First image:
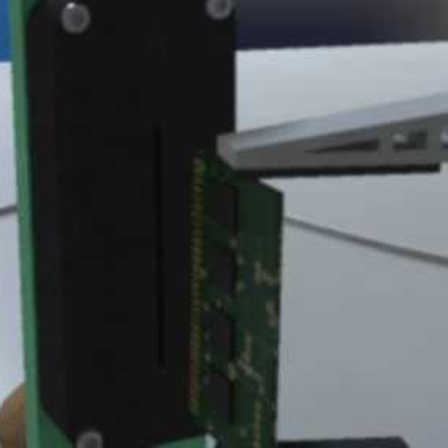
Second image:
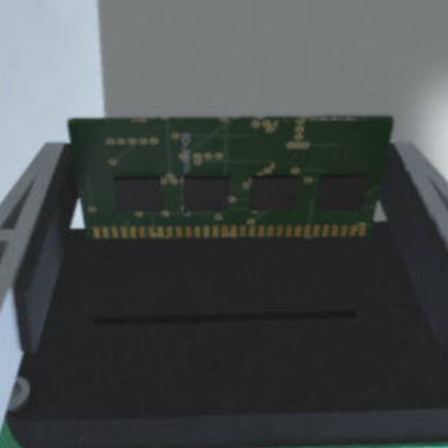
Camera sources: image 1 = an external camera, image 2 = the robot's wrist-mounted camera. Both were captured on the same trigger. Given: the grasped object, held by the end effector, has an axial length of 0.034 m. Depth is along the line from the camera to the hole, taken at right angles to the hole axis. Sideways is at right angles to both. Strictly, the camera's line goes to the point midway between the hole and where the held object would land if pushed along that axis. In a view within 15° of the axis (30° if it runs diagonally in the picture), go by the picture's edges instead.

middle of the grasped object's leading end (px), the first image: (194, 286)
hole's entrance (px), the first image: (159, 249)
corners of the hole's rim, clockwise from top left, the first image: (153, 128), (160, 127), (165, 364), (158, 366)
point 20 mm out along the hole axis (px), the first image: (201, 275)
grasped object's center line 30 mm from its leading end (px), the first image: (264, 338)
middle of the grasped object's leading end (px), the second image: (227, 235)
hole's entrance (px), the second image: (225, 317)
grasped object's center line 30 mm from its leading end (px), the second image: (229, 135)
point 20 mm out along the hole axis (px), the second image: (227, 269)
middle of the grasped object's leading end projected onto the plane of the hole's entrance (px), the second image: (225, 298)
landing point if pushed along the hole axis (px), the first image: (141, 251)

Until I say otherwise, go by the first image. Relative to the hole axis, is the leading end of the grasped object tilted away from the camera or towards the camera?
away

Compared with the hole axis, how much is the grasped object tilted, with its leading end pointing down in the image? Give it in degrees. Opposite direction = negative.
-2

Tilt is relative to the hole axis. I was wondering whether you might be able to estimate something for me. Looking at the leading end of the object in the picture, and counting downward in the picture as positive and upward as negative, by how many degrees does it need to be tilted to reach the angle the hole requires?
+2°

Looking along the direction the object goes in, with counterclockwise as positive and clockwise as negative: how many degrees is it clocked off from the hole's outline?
-2°

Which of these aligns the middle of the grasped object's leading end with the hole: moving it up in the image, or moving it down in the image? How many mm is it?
up, 2.8 mm

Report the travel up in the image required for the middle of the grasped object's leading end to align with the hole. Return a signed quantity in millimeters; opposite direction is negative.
2.8

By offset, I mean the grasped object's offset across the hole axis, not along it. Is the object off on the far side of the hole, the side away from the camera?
No

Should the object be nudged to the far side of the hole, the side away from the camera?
Yes

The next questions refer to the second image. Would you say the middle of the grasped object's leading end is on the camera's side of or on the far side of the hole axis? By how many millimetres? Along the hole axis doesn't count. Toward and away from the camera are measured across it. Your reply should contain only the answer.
far side, 4.9 mm

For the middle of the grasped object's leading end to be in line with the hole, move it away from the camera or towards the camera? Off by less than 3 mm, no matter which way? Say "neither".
towards
